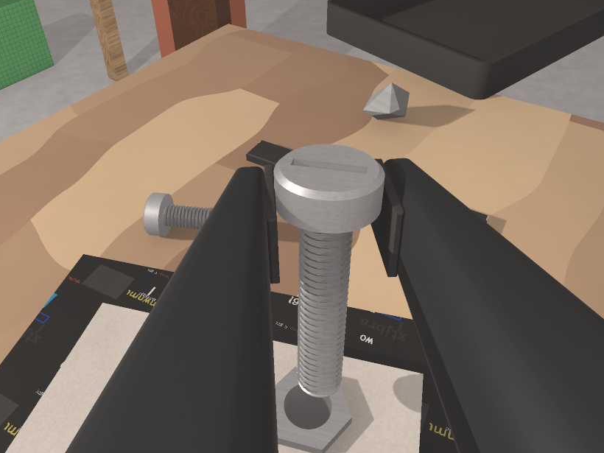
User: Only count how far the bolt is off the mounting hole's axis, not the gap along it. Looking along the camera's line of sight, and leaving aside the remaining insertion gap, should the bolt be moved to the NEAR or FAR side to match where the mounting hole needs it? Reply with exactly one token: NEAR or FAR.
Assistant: NEAR
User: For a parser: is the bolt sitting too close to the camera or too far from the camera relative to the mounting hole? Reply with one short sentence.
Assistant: It is too far from the camera.
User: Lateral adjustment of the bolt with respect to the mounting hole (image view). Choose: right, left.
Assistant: Left
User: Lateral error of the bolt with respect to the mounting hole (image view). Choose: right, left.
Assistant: Right
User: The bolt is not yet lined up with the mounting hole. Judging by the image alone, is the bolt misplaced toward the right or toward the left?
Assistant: Toward the right
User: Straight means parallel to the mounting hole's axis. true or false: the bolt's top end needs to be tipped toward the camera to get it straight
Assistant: true
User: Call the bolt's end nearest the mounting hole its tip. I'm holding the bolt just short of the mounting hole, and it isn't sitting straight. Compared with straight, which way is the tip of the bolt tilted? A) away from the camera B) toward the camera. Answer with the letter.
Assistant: B
